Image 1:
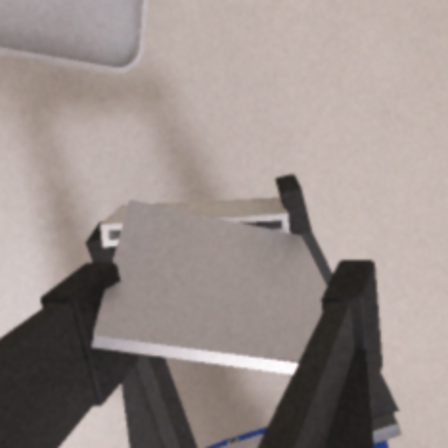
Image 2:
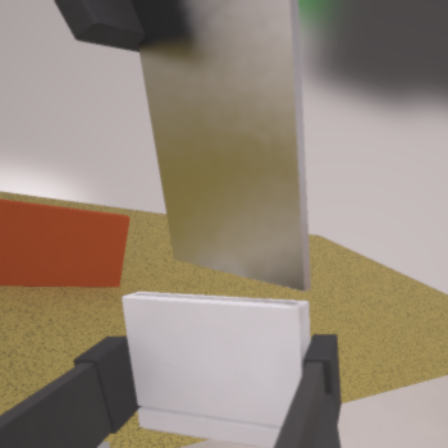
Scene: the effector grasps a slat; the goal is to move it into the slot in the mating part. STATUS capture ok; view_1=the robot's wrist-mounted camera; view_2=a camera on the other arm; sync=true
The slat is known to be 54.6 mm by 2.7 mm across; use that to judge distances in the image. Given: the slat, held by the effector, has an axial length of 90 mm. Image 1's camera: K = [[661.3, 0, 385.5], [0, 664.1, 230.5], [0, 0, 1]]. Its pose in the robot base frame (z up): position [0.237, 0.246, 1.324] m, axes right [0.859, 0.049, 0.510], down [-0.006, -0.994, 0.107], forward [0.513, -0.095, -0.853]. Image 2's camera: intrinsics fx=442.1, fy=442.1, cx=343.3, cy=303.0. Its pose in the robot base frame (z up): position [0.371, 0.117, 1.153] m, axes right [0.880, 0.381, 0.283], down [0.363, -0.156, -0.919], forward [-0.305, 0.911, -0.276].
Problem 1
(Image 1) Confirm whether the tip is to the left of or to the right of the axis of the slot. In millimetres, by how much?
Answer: right, 6.8 mm
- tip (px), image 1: (218, 222)
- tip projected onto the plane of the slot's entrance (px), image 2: (237, 297)
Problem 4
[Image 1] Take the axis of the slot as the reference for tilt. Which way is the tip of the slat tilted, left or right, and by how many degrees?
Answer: Left, 3 degrees
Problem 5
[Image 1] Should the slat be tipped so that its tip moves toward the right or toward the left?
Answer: Its tip should move toward the right.
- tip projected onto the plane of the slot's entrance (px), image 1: (218, 218)
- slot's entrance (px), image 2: (211, 298)
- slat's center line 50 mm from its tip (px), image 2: (214, 86)
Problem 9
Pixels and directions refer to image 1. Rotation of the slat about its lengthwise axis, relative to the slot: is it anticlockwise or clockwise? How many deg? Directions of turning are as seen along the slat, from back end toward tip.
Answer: clockwise, 17 degrees
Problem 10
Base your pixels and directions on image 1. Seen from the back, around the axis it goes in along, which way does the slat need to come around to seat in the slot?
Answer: Counterclockwise
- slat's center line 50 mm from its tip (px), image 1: (227, 283)
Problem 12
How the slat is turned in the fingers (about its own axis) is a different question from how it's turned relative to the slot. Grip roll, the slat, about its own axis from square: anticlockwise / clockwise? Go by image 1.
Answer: clockwise
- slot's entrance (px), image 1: (197, 229)
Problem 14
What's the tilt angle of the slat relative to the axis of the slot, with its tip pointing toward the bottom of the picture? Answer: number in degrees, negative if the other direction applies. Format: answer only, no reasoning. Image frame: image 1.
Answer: -9
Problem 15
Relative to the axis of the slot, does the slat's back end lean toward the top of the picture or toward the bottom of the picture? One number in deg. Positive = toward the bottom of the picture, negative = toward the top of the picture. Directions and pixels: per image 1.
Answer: 9
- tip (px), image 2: (235, 273)
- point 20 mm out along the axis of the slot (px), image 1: (194, 241)
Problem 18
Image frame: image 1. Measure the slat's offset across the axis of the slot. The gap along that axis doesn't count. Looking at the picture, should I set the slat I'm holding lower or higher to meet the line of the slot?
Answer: lower
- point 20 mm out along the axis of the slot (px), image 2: (205, 230)
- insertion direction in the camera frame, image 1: [-0.23, -0.17, 0.96]
